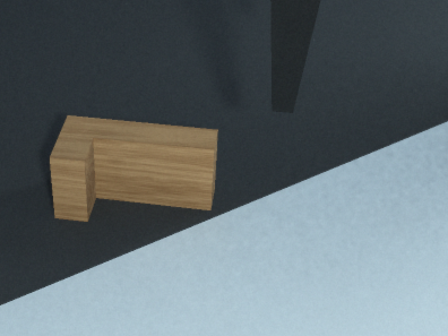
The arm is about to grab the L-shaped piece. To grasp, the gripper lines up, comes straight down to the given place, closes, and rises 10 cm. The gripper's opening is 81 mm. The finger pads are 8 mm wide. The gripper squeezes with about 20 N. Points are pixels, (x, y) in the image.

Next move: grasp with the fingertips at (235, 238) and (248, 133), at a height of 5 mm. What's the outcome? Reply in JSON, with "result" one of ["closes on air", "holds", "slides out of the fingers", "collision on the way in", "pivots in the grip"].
{"result": "closes on air"}
